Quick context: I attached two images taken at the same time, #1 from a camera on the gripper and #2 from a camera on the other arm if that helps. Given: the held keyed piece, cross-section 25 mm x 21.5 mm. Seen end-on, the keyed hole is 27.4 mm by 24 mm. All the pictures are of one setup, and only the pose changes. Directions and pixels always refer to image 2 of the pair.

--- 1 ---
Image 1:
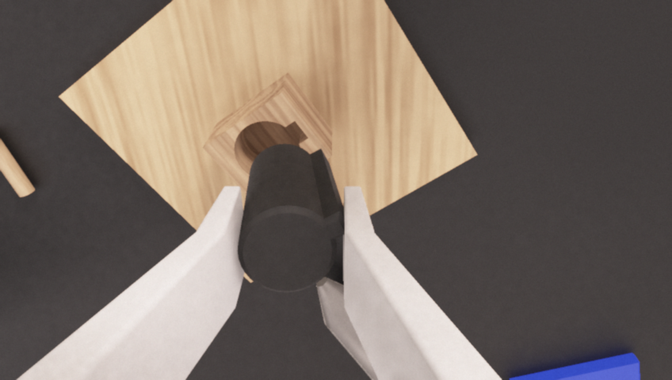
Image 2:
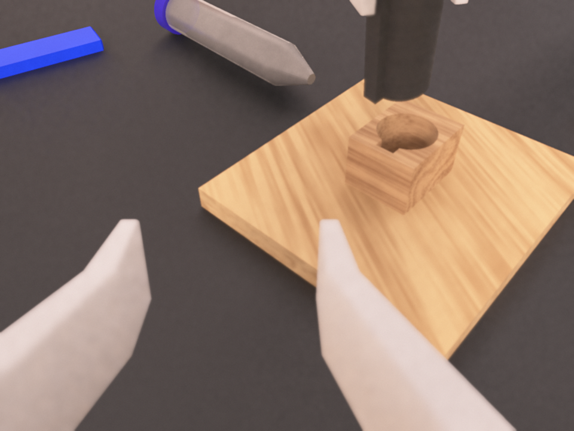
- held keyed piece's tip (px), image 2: (398, 82)
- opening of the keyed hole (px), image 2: (407, 130)
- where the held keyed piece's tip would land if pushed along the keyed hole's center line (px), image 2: (389, 139)
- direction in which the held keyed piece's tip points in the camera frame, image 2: [0.11, 0.57, 0.82]

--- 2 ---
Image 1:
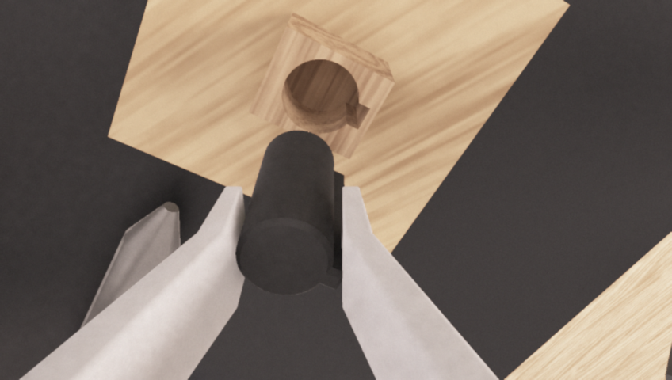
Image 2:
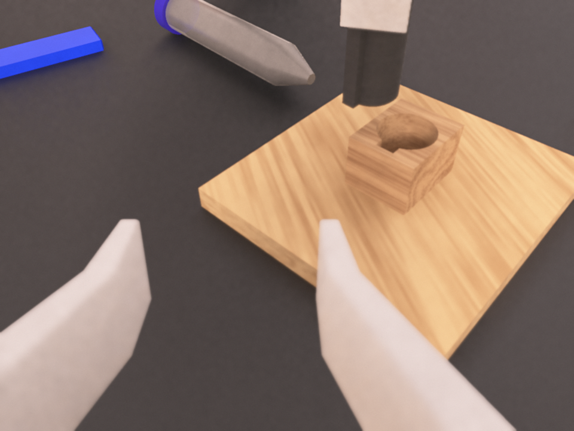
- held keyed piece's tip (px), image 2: (370, 93)
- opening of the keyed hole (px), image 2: (407, 130)
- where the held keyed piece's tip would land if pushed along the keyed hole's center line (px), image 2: (367, 115)
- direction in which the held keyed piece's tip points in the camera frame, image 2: [0.02, 0.70, 0.71]
